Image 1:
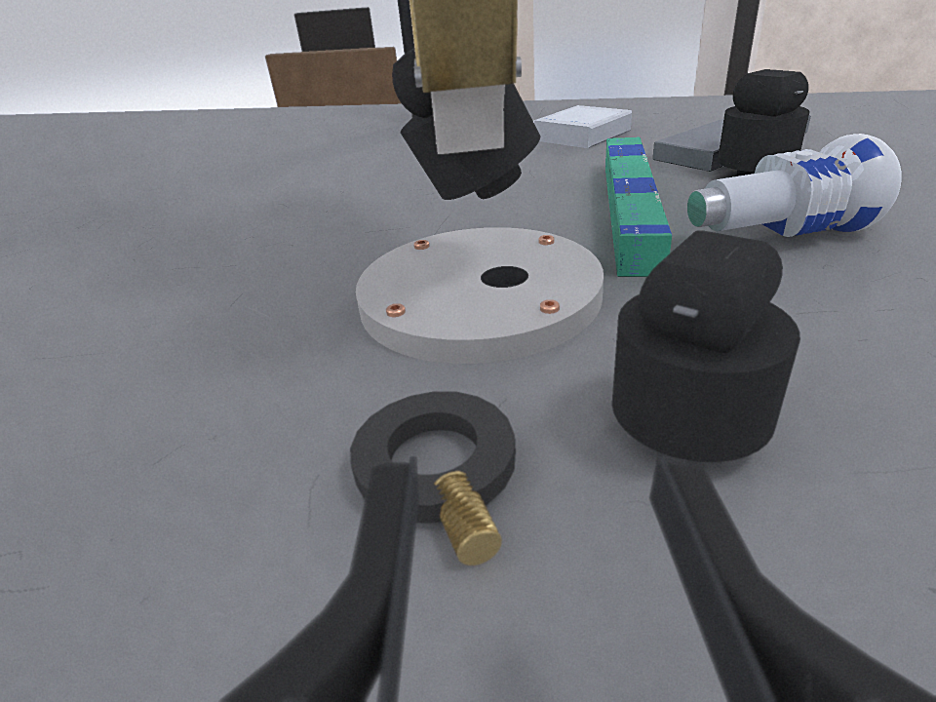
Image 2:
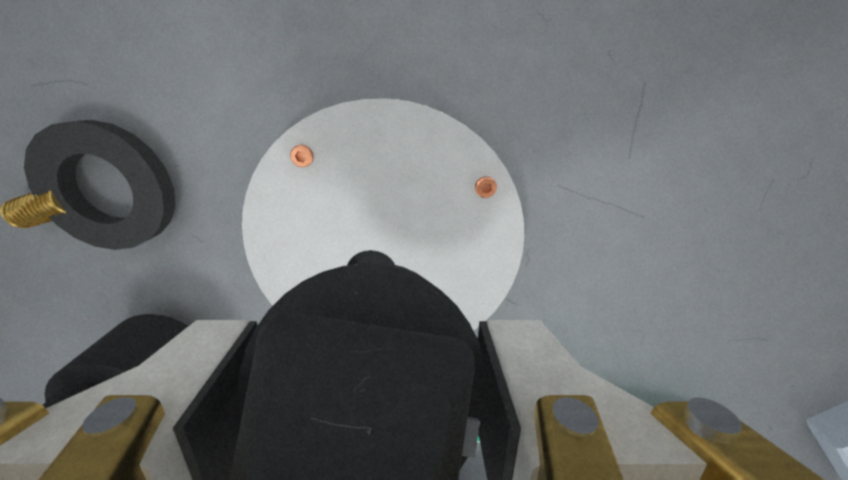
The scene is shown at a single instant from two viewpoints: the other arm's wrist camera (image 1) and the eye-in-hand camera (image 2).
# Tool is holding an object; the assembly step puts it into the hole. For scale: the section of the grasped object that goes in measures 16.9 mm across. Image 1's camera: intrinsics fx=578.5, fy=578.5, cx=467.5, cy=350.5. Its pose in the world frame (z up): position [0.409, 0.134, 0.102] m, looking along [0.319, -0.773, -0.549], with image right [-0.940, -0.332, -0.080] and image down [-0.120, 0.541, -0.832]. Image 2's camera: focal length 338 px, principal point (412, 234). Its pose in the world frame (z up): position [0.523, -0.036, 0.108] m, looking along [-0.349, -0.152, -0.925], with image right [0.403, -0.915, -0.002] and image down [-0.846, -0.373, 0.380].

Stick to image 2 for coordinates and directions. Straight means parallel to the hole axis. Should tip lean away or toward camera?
toward

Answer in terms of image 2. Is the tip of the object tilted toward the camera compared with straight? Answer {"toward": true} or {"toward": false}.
{"toward": false}
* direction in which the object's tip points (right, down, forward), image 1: [0.52, 0.72, 0.46]
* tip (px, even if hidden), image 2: (377, 339)
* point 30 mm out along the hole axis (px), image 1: (500, 195)
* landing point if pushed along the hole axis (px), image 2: (386, 275)
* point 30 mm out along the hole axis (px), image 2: (358, 332)
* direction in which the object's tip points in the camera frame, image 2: [-0.04, 0.07, 1.00]
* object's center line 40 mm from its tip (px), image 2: (358, 413)
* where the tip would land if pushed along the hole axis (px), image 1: (504, 270)
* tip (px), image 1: (500, 184)
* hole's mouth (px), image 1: (504, 276)
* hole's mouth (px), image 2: (371, 273)

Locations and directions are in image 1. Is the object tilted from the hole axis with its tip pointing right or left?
right
